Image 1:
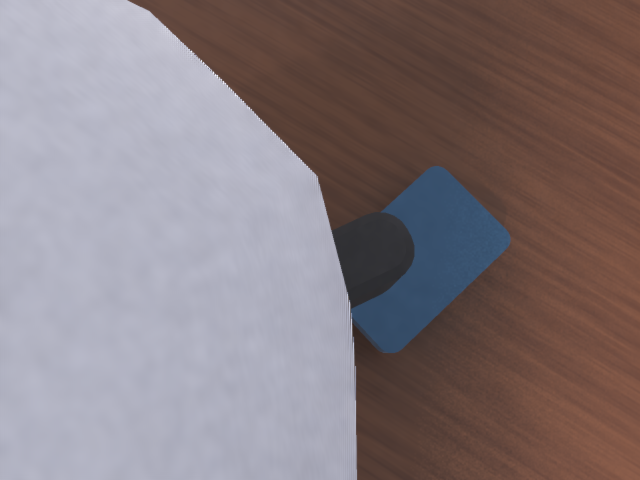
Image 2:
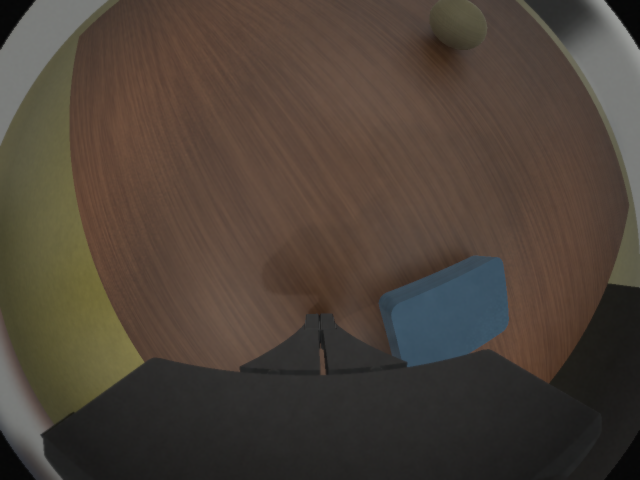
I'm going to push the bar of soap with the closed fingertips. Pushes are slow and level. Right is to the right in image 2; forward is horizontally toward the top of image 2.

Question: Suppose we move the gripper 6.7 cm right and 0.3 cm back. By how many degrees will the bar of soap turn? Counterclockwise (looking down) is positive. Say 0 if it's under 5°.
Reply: 0

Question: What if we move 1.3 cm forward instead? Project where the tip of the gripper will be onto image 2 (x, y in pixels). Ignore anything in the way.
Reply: (319, 304)

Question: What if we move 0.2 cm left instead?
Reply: (316, 322)

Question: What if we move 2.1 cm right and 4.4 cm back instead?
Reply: (349, 376)
